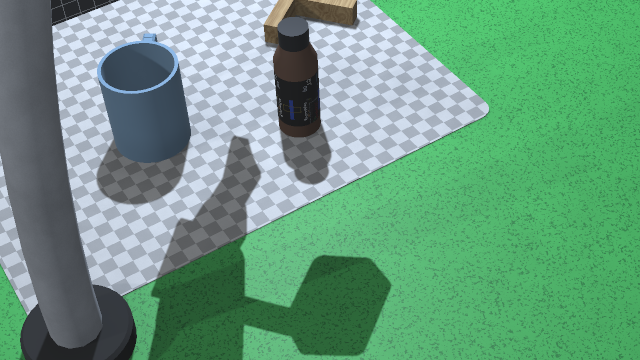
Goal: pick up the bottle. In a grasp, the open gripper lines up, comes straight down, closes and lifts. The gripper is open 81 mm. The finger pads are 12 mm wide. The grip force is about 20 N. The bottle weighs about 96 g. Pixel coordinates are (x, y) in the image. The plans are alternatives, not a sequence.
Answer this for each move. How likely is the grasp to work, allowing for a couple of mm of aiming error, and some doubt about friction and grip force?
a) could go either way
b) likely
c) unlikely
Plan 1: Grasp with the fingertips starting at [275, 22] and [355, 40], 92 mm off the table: c
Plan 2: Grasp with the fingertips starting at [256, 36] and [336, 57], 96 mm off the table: b
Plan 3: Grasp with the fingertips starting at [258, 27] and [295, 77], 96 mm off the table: c
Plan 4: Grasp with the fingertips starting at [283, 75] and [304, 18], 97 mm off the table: b
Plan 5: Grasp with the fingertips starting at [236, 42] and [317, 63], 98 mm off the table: c
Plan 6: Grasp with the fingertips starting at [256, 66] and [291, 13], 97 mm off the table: c
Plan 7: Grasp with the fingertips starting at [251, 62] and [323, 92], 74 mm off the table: a
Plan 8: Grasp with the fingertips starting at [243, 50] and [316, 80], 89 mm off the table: c
